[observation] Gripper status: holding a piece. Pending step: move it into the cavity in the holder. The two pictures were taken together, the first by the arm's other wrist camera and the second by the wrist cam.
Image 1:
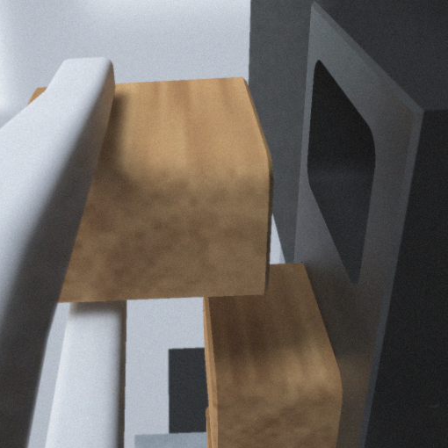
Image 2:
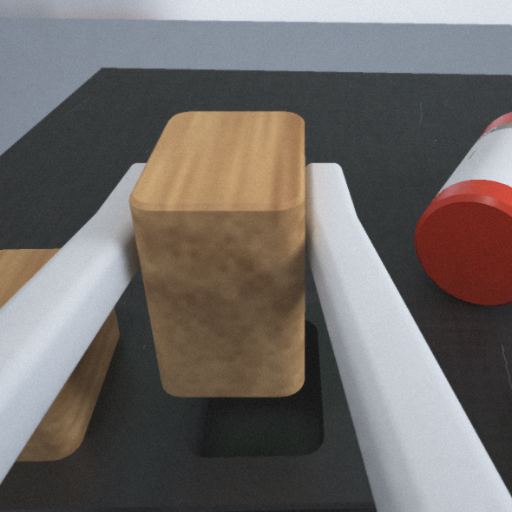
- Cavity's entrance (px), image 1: x=334, y=162
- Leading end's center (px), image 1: x=255, y=177
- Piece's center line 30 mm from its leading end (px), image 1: x=119, y=183
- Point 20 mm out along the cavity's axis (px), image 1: x=239, y=167
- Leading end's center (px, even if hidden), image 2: x=240, y=327
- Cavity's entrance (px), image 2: x=258, y=379
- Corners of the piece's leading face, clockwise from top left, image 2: x=194, y=274, x=300, y=274, x=300, y=396, x=162, y=396
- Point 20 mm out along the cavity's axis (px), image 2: x=255, y=322
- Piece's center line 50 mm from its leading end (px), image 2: x=227, y=150
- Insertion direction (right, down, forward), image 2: [0.00, 0.86, 0.51]
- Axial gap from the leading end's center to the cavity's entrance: 16.2 mm
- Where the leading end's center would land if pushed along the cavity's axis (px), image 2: x=243, y=372
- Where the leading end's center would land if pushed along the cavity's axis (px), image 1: x=329, y=174
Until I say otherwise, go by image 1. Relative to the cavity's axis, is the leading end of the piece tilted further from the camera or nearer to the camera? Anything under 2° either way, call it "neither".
neither
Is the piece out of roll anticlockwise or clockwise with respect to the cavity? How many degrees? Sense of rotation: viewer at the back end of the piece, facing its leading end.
Clockwise, 1°
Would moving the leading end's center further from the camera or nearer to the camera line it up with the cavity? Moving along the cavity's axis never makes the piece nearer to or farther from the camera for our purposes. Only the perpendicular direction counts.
Nearer
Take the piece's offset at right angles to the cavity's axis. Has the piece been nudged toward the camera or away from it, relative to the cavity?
Away from it
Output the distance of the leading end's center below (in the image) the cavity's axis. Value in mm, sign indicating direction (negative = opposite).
2.3
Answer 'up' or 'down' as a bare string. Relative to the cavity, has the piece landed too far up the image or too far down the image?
down
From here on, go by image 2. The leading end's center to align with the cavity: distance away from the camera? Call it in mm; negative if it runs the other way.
-2.9
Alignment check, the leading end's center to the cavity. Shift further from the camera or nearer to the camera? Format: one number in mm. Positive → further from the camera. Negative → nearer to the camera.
-2.9
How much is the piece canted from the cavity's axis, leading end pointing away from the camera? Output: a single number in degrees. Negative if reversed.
0
